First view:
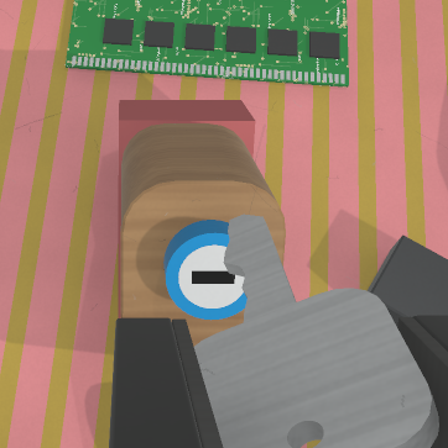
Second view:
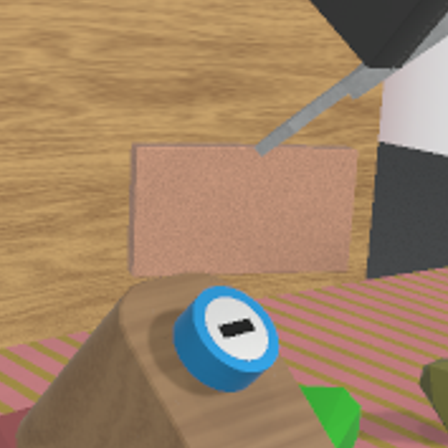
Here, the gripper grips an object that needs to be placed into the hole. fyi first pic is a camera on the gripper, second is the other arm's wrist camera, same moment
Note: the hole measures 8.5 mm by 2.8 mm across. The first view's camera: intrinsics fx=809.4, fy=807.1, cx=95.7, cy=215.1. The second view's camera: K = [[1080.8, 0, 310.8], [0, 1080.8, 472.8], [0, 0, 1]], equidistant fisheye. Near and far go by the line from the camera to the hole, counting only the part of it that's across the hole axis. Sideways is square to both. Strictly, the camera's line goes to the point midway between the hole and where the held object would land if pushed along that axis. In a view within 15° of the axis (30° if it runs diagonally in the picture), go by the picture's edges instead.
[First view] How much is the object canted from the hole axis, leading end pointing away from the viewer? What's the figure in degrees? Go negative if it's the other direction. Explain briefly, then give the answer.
Leading end at (239, 222)
30 mm back along its center line: (276, 338)
If it were straight, that would be at (271, 305)
The difference has a component of 35.1 px away from the viewer
At about 7.07 px/mm, that's 35.1 / 7.07 = 5.0 mm
Its tail end leans asin(5.0 / 30) = 10° that way, so its leading end points toward the viewer
Answer: -10

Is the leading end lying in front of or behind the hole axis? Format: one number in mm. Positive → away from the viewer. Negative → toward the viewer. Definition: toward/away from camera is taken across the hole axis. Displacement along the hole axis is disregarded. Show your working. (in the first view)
The first view: leading end at (239, 222), hole at (213, 277)
The second view: leading end at (260, 149), hole at (236, 328)
Let g be the gap along the axis, d the offset away from the first view's camera, and s the offset to the right in the first view
s ≈ 7.2 mm
In the first view it looks -7.5 mm out along the axis: 0.42 g + 0.91 d - 0.05 s = -7.5
In the second view it looks 25.2 mm out along the axis: 0.75 g - 0.03 d + 0.66 s = 25.2
Solving: g = 26.5 mm, d = -20.1 mm
Answer: -20.1

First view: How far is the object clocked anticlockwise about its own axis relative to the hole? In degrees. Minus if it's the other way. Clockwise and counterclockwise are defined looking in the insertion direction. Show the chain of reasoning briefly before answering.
Across its leading end, its midline runs from (232, 225) to (245, 219)
Matched to the hole, that would run from (231, 222) to (246, 222)
So it's rolled about 26° anticlockwise
Answer: 26

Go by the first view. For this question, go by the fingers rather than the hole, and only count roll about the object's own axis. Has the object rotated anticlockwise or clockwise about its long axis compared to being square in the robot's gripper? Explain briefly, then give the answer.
Across its leading end, its midline runs from (232, 225) to (245, 219)
Square in the fingers, that would run from (231, 222) to (246, 222)
So it's rolled about 26° anticlockwise
Answer: Anticlockwise

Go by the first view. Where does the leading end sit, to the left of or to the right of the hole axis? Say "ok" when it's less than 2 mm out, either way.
Right
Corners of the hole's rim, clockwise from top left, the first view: (192, 270), (235, 270), (234, 283), (191, 283)
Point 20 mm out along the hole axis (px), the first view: (225, 323)
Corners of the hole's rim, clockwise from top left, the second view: (217, 326), (248, 318), (256, 330), (224, 338)
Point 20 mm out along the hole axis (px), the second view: (297, 268)
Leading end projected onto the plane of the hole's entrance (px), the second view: (184, 235)
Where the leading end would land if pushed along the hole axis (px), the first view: (220, 174)
